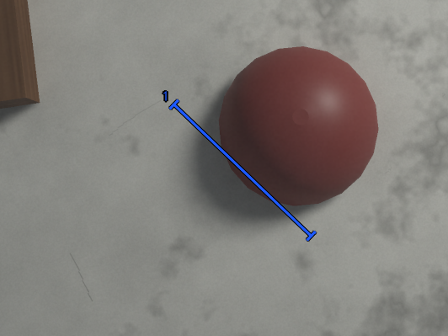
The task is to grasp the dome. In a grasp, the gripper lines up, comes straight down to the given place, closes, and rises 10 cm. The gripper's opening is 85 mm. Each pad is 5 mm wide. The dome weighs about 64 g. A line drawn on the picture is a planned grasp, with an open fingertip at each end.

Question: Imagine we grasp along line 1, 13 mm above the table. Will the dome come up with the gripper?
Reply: No
